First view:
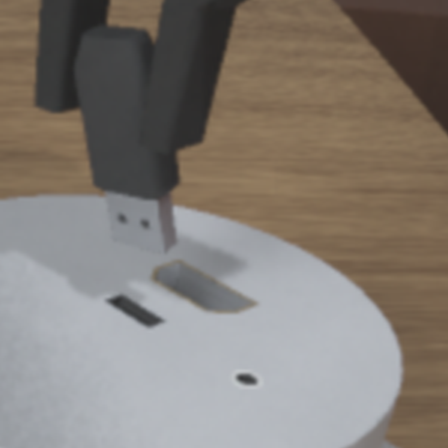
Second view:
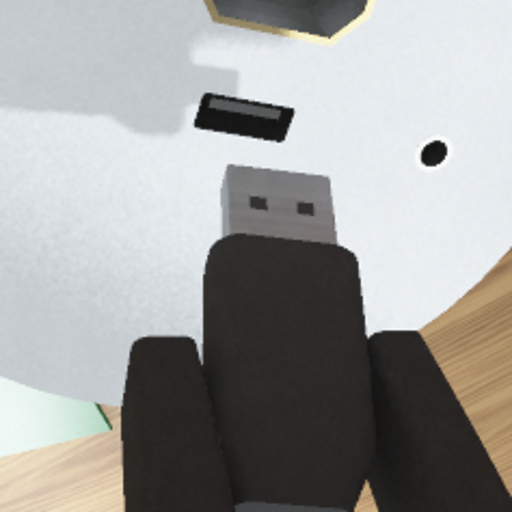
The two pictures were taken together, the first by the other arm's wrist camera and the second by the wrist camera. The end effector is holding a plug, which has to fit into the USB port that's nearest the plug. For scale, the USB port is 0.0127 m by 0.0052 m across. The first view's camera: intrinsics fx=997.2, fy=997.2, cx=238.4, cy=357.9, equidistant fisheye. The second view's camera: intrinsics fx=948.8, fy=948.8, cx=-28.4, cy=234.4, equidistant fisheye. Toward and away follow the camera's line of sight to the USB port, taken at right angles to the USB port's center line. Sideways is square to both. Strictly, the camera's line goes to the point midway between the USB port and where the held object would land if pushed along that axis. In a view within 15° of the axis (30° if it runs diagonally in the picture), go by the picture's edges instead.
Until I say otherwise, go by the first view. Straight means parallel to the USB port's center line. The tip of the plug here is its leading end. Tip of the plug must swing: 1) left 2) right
1
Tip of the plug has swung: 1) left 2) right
2
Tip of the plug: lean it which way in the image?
Left
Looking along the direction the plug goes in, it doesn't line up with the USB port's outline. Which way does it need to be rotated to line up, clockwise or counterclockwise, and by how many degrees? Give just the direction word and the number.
clockwise 9
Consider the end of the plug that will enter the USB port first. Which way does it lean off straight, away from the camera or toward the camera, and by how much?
Away from the camera, 6°
